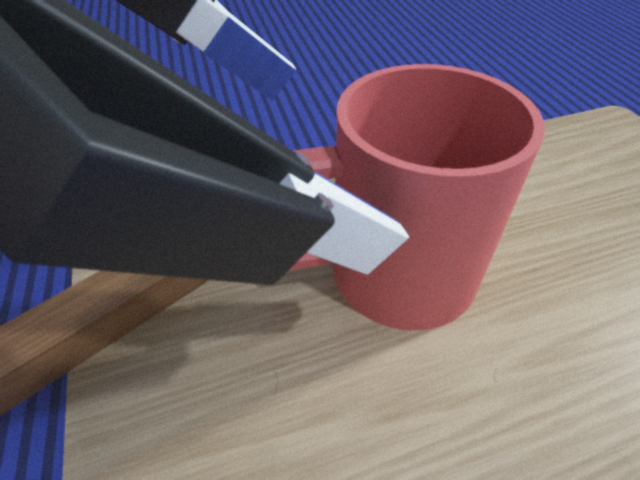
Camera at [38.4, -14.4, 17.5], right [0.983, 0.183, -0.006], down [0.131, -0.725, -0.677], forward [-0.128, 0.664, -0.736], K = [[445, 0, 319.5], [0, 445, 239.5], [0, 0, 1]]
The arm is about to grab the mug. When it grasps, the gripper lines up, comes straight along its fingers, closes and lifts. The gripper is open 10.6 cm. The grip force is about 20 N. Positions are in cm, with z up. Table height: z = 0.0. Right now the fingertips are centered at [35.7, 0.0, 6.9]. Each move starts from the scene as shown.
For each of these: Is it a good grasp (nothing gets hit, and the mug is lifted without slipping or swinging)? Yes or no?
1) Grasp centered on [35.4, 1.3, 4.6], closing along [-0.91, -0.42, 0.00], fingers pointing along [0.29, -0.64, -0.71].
No
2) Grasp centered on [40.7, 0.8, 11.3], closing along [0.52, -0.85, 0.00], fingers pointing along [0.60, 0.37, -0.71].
No
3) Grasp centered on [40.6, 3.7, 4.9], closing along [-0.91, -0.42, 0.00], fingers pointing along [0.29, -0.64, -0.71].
No
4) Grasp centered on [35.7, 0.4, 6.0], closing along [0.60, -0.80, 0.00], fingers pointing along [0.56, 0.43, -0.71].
Yes
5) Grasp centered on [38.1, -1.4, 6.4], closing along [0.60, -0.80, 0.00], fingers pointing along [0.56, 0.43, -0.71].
Yes
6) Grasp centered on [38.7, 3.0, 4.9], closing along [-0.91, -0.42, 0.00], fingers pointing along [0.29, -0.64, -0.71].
No
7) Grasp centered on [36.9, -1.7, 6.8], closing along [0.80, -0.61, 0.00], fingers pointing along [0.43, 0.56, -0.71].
Yes
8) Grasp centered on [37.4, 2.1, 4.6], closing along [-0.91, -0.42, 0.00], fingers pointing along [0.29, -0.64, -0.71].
No
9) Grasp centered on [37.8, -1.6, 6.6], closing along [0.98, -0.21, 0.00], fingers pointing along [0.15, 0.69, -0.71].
Yes
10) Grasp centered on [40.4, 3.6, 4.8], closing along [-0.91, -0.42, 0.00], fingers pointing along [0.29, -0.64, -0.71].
No
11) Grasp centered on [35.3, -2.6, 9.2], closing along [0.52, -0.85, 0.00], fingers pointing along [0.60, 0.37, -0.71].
No
